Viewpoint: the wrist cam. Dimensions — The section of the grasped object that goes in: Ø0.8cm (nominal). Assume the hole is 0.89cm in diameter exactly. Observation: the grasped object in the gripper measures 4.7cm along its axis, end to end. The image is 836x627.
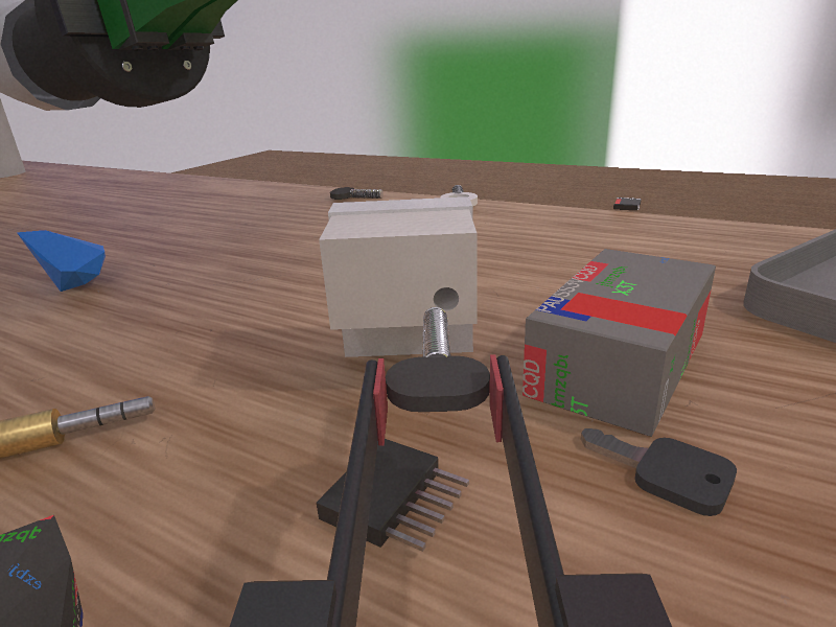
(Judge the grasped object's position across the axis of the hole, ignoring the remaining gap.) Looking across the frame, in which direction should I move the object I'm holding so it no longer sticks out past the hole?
To the right.
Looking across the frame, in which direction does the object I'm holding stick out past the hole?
To the left.
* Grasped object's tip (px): (435, 317)
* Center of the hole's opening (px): (446, 299)
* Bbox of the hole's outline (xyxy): [433, 287, 458, 310]
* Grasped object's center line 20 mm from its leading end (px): (436, 348)
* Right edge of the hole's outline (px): (458, 298)
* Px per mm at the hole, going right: 2.9
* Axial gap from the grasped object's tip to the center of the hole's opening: 14.0 mm
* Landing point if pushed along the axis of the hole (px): (434, 299)
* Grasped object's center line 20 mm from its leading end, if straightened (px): (437, 347)
